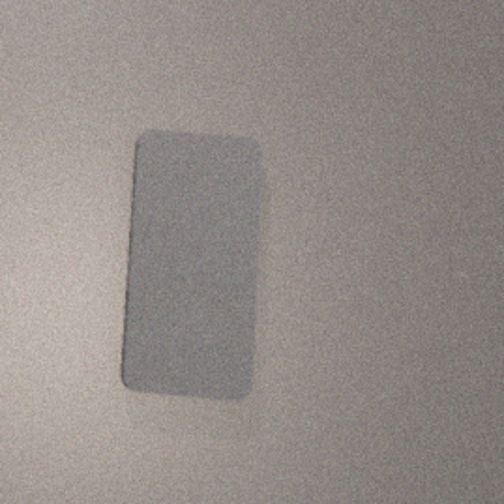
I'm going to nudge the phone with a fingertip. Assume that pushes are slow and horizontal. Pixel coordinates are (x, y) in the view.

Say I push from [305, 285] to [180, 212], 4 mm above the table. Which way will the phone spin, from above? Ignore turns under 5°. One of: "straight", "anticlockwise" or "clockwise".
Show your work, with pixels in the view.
In the view, it goes mostly left.
The center of mass is at [192, 262].
The push's line passes above the center of mass.
Pushing left, above the center of mass, turns it counterclockwise.
Answer: anticlockwise
